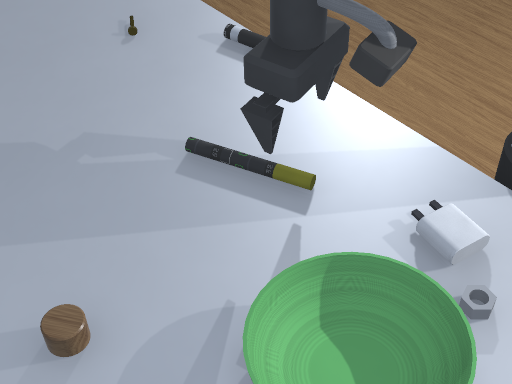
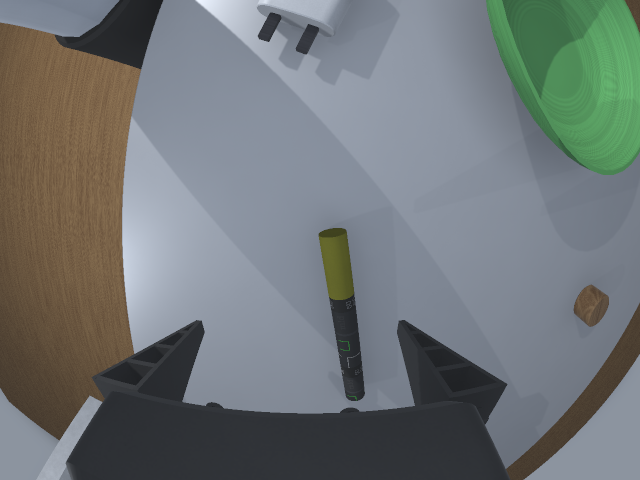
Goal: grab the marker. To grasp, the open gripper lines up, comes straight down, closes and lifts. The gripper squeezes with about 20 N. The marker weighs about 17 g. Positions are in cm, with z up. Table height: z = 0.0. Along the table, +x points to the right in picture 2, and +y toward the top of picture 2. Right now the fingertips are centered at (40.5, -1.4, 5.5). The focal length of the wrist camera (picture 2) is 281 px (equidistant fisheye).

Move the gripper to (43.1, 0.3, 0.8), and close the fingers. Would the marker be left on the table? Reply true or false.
false

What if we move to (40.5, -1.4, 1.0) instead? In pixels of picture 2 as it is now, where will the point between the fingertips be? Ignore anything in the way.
(302, 283)

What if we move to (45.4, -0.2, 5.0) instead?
(403, 301)

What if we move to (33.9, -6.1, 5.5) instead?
(192, 384)

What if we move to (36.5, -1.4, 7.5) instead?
(203, 354)

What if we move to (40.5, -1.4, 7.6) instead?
(295, 360)

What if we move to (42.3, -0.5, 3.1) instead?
(335, 288)

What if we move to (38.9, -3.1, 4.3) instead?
(272, 340)

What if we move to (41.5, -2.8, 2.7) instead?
(320, 319)
